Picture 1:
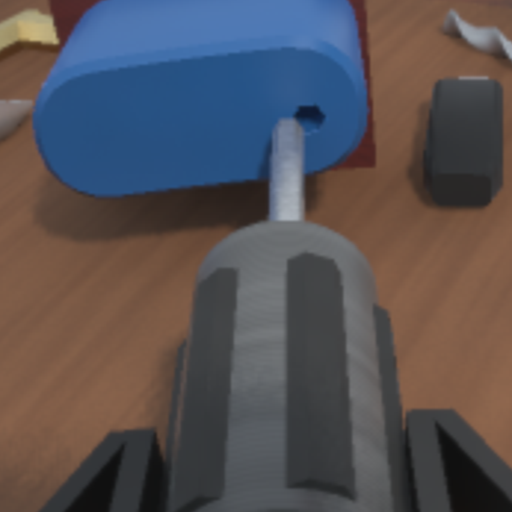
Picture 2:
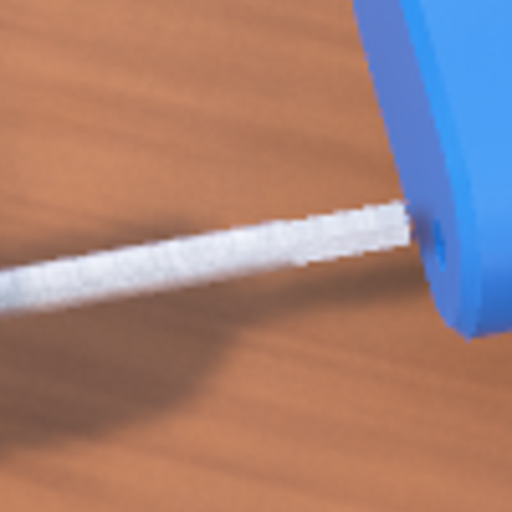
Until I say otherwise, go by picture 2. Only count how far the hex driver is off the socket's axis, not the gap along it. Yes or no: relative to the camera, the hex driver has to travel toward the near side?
Yes
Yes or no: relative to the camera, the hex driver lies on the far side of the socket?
Yes
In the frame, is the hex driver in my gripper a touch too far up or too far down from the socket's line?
up
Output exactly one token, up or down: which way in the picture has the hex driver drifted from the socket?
up
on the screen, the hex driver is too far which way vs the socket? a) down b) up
b
